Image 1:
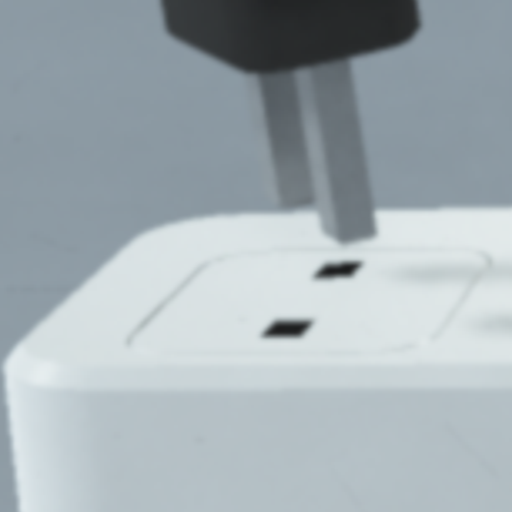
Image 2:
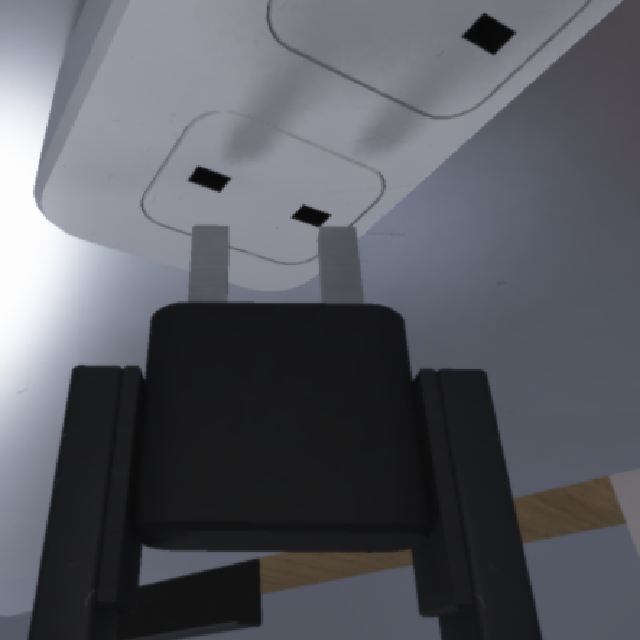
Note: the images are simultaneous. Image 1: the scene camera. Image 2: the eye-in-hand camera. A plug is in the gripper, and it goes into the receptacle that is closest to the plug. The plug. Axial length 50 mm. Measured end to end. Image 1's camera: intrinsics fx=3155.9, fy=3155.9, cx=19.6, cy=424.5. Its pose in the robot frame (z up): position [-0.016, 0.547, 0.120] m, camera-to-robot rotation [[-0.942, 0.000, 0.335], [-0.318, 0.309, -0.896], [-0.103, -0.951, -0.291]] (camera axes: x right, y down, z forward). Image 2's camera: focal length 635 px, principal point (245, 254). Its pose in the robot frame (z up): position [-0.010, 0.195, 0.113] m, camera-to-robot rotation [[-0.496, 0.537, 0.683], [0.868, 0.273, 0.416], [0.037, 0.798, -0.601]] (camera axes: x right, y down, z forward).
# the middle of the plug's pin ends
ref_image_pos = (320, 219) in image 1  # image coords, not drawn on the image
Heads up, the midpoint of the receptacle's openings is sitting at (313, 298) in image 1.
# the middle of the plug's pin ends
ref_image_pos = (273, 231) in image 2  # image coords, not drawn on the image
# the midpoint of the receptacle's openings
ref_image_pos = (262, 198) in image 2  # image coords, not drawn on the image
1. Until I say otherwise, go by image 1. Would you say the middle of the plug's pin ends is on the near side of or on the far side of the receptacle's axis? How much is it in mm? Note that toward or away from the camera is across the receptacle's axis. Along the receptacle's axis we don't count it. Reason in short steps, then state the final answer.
Image 1: tip at (320, 219), receptacle at (313, 298)
Image 2: tip at (273, 231), receptacle at (262, 198)
Let g be the gap along the axis, d the offset away from image 1's camera, and s the offset to the right in image 1
s ≈ 1.3 mm
In image 1 it looks 7.9 mm out along the axis: 0.97 g + 0.26 d = 7.9
In image 2 it looks 1.6 mm across the axis (right is positive): -0.95 d + 0.33 s = 1.6
Solving: g = 8.5 mm, d = -1.2 mm
Answer: near side, 1.2 mm
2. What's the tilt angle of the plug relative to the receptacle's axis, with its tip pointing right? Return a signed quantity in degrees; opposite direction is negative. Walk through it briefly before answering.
Tip at (320, 219)
20 mm back along its center line: (287, 25)
If it were straight, that would be at (304, 24)
The difference has a component of 17.2 px left
At about 10.11 px/mm, that's 17.2 / 10.11 = 1.7 mm
Its rear end leans asin(1.7 / 20) = 5° that way, so its tip points right
Answer: 5
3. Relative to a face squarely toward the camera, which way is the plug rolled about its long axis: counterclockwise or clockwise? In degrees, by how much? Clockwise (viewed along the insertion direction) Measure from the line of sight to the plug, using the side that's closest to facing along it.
counterclockwise, 14°
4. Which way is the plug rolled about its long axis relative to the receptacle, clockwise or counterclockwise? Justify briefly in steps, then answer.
Across its tip, its midline runs from (301, 224) to (338, 215)
Matched to the receptacle, that would run from (301, 221) to (339, 217)
So it's rolled about 29° counterclockwise
Answer: counterclockwise
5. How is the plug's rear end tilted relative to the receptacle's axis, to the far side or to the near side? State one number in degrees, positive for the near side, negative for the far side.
-1
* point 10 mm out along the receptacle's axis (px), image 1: (306, 203)
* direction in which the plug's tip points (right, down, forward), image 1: [0.19, 0.95, 0.26]
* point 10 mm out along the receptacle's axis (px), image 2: (265, 241)
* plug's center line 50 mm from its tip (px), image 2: (280, 539)
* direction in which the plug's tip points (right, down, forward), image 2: [0.01, -0.84, 0.54]
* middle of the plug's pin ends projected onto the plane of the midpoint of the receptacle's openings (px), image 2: (270, 195)
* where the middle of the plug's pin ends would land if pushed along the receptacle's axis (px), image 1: (326, 300)
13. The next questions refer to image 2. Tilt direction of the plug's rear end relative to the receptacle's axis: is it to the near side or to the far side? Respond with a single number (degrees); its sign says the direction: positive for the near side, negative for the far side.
-4
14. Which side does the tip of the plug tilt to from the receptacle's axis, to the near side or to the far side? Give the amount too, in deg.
near side, 4°
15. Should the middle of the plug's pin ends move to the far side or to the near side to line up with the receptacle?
far side
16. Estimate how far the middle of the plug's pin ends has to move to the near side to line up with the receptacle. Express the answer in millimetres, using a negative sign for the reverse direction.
-0.8
